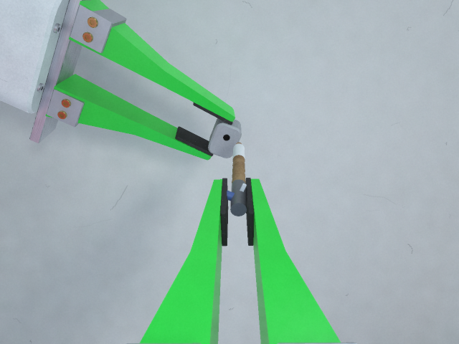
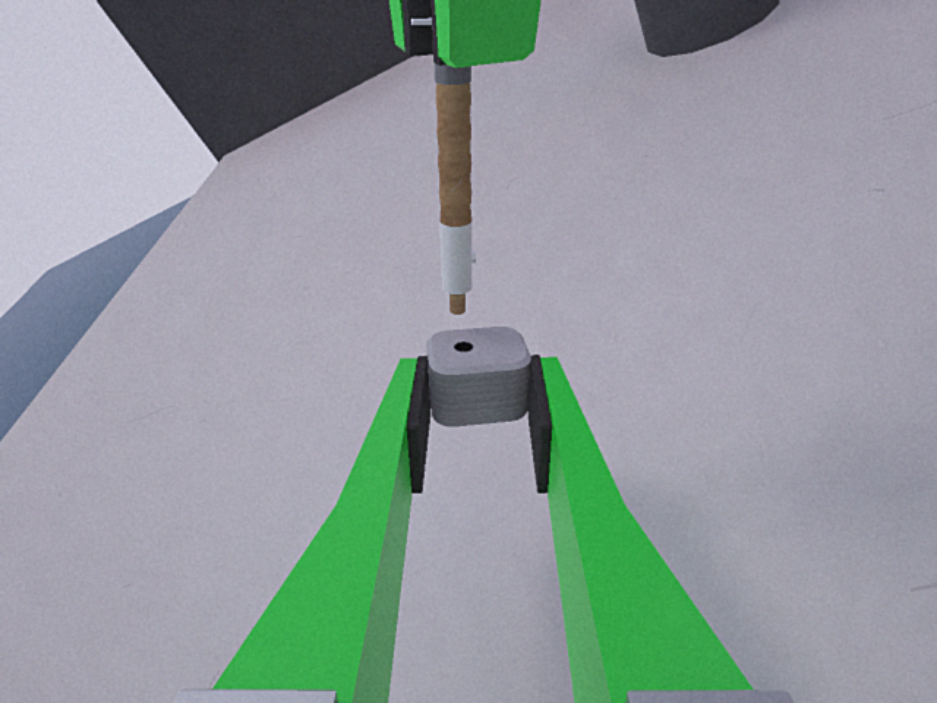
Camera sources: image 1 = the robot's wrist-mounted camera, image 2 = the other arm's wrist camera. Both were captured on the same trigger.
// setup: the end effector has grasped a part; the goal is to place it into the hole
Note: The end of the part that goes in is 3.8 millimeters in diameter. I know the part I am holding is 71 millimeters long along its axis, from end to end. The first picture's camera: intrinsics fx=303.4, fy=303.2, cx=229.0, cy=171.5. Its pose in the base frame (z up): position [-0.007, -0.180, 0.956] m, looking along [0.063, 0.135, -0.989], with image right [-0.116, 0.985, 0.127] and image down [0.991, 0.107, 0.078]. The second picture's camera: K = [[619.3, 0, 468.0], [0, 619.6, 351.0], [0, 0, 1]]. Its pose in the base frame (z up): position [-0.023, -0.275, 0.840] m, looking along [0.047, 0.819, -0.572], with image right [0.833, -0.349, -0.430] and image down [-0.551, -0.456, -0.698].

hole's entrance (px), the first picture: (226, 137)
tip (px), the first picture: (238, 144)
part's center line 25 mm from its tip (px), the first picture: (238, 162)
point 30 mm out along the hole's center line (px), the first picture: (225, 158)
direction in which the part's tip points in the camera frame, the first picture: [0.03, -0.47, 0.88]
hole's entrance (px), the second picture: (463, 346)
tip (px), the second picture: (457, 310)
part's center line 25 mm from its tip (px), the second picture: (455, 210)
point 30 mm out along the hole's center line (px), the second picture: (462, 223)
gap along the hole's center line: 4.7 mm
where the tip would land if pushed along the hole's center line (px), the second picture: (458, 327)
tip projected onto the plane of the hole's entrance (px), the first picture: (238, 141)
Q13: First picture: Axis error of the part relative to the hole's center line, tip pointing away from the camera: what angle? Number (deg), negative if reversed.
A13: 1
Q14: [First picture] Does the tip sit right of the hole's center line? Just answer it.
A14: yes
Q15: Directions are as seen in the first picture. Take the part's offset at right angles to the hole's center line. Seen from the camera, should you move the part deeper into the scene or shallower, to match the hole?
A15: Shallower
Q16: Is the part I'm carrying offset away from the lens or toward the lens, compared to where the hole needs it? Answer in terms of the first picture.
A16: It's offset away from the lens.
